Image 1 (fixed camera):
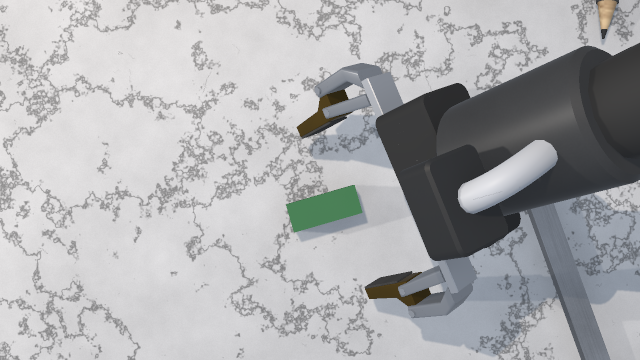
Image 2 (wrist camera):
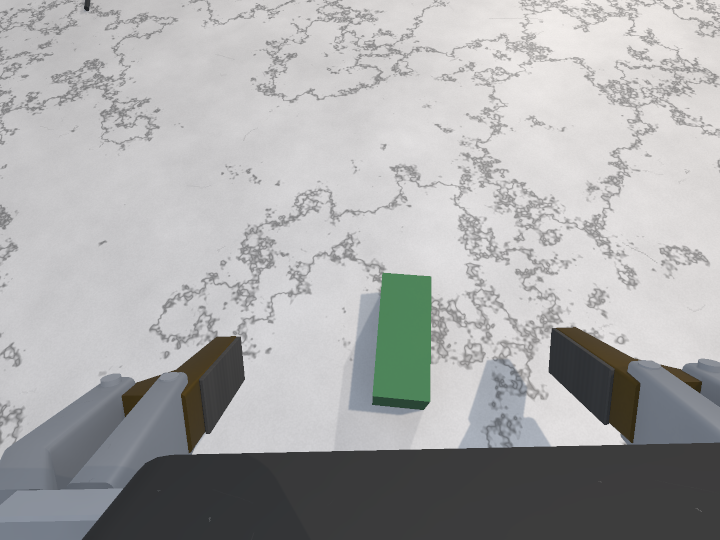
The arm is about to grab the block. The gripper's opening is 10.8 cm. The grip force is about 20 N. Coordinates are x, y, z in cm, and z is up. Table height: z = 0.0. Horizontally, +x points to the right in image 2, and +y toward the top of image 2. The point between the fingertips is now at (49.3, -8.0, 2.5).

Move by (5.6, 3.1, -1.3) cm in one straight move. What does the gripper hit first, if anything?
The block

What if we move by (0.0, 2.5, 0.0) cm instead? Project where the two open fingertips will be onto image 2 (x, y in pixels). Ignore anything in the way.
(253, 292) and (533, 285)

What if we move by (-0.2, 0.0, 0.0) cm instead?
(238, 358) and (544, 350)
